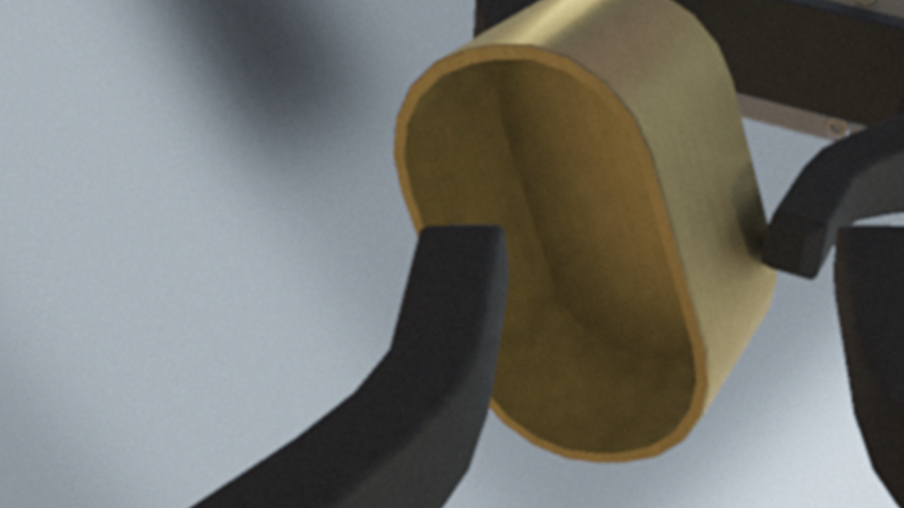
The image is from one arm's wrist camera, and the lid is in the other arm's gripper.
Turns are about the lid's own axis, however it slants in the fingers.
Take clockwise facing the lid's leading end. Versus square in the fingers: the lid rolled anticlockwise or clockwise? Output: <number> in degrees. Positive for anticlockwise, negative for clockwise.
+24
